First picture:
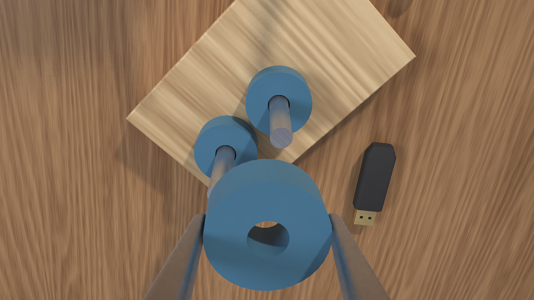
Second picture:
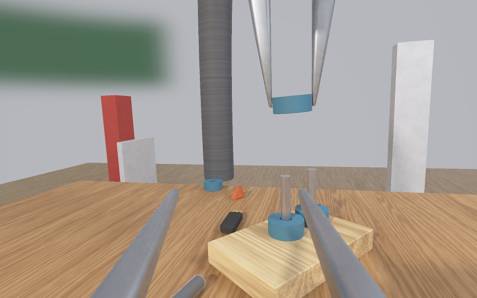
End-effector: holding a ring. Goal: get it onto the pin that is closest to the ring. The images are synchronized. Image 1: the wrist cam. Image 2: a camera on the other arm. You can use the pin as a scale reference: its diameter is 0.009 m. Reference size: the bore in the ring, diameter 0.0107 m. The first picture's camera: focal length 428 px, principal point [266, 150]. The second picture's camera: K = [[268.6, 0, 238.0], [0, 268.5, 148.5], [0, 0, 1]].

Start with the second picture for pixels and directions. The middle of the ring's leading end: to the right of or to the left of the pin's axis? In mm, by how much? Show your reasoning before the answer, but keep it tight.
Leading end at [292, 112], pin at [285, 175]
Gap along the axis ≈ 54.8 mm
Pushed straight on, it lands at [292, 176]
Its miss has a component of 7.3 px right
Scale that way ≈ 1.18 px/mm
Offset = 7.3 / 1.18 = 6.2 mm
So: 6.2 mm right

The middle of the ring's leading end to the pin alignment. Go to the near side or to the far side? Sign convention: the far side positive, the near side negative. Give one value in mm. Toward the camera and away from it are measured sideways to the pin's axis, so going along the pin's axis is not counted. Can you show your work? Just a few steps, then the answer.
The second picture: leading end at [292, 112], pin at [285, 175]
The first picture: leading end at [265, 211], pin at [281, 138]
Let g be the gap along the axis, d the offset away from the second picture's camera, and s the offset to the right in the second picture
s ≈ 6.2 mm
In the second picture it looks 52.9 mm out along the axis: 0.97 g + 0.24 d = 52.9
In the first picture it looks 19.9 mm out along the axis: 0.4 g + 0.91 d - 0.14 s = 19.9
Solving: g = 54.9 mm, d = -1.3 mm
So: +1.3
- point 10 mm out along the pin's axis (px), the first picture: [282, 148]
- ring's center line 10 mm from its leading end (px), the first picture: [267, 231]
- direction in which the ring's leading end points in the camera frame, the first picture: [-0.06, -0.39, 0.92]
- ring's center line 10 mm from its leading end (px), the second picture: [291, 100]
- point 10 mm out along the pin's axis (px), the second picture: [285, 164]
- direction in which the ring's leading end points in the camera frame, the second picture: [0.09, 0.98, 0.17]
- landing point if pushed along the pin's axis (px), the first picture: [265, 133]
